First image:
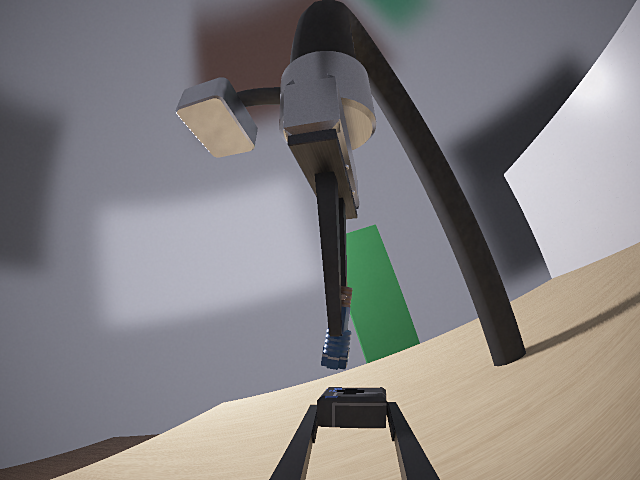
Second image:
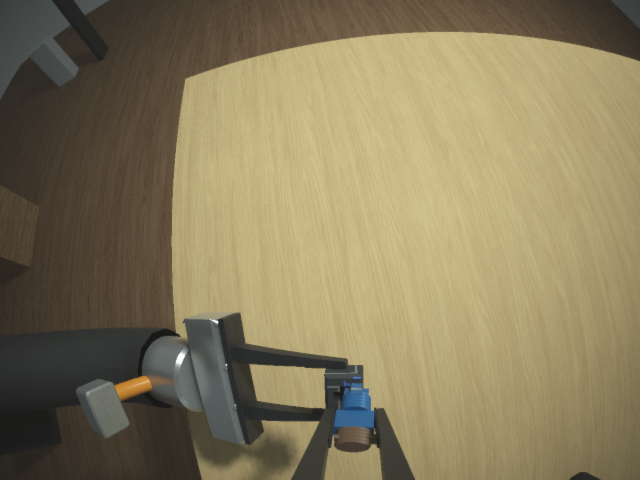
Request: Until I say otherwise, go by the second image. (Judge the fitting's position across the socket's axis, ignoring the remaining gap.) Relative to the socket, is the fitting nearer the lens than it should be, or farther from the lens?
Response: Nearer
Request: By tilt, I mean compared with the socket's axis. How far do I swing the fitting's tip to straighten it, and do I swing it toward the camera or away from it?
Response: 9°, away from the camera
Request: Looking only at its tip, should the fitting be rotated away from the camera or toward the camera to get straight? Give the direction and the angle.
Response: Away from the camera, 9°
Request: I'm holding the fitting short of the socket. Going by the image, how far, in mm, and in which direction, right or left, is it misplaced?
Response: 7.0 mm, right
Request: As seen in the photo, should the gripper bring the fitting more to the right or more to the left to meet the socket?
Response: It should bring it more to the left.
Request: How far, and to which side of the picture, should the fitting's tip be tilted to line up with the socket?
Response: 2° to the left
